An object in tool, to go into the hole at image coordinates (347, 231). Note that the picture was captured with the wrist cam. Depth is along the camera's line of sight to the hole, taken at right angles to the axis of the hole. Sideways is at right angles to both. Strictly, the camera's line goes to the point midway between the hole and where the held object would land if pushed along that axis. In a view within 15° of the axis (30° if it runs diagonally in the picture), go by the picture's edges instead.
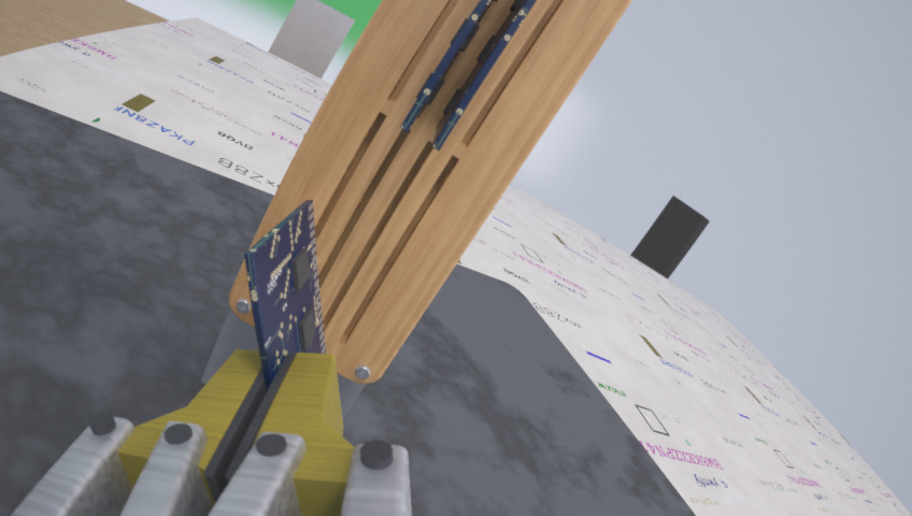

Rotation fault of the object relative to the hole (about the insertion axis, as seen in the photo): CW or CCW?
CCW
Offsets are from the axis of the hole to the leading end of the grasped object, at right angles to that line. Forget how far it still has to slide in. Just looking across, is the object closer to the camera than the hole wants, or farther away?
farther away
